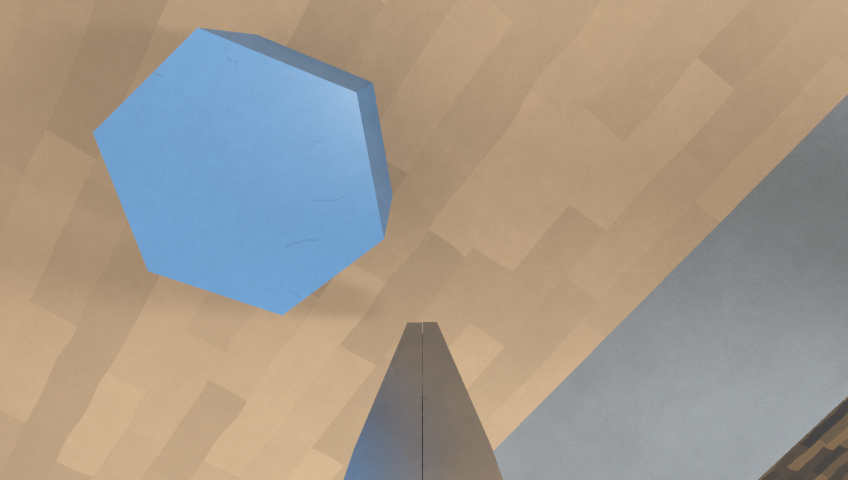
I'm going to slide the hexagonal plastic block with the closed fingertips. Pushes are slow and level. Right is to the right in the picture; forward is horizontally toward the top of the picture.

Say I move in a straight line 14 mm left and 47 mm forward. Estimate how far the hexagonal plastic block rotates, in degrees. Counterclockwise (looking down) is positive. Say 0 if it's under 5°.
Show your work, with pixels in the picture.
The push goes from (422, 334) to (364, 169).
In the picture, it goes mostly up.
The center of mass is at (269, 169). Projected to the push's height, it's at (274, 165).
The push's line passes right of the center of mass.
Pushing up, right of the center of mass, turns it counterclockwise.
Answer: 25
